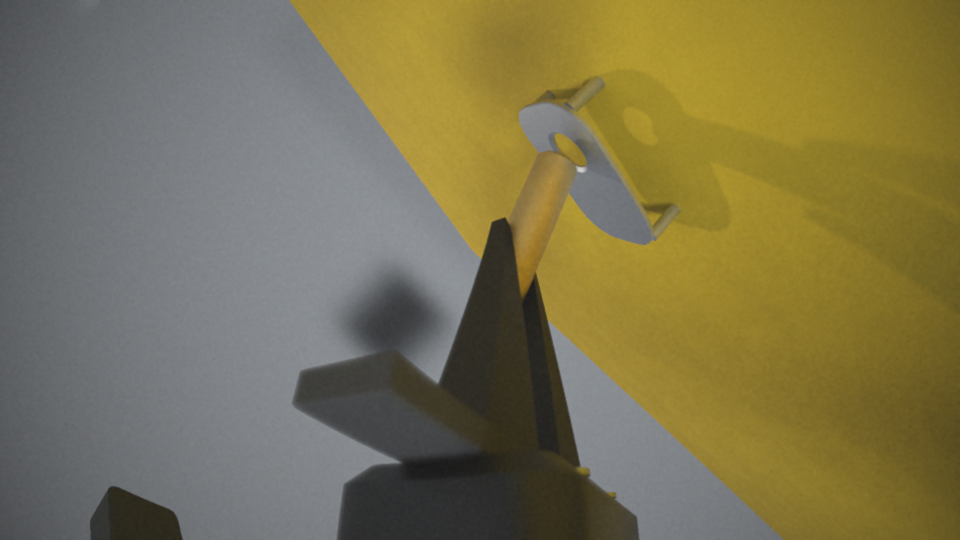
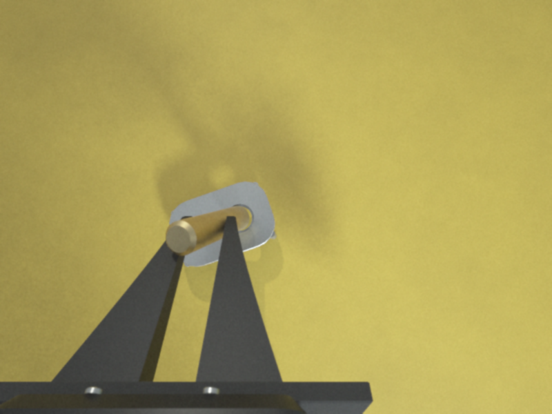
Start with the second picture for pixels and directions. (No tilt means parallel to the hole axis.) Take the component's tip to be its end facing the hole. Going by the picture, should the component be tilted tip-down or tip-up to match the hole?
tip-down
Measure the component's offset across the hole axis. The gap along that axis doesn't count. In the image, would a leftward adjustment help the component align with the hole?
Yes
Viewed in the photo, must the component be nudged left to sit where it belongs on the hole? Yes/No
Yes
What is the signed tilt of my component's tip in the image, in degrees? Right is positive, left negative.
12.8°
